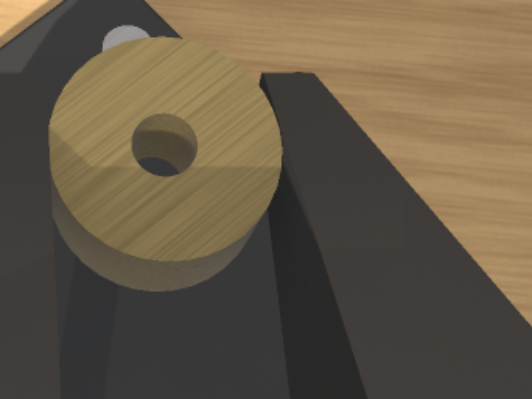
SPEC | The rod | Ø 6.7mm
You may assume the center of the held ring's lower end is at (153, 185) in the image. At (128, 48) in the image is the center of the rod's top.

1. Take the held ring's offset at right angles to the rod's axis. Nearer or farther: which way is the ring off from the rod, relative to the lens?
Nearer
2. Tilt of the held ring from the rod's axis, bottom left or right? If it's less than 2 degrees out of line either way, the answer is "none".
none
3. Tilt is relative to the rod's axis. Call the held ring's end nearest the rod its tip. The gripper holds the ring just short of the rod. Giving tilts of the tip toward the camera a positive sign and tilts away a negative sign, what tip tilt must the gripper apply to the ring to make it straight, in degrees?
+3°
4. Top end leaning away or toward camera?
toward
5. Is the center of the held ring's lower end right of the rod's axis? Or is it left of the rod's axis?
right
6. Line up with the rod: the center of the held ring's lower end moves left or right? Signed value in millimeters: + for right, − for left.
-6
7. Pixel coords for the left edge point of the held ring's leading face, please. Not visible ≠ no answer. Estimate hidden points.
(49, 166)
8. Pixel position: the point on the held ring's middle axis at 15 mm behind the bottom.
(163, 147)
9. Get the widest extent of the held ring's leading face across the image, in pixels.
213 px
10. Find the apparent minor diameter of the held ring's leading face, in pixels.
202 px
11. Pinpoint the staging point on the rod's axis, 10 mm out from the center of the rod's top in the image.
(132, 12)
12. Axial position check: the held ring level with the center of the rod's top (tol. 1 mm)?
yes
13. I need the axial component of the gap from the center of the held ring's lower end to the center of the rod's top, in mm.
1 mm
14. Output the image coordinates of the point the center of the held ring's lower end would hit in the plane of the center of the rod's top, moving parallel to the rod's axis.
(152, 188)
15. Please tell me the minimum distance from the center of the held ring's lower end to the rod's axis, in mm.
19 mm
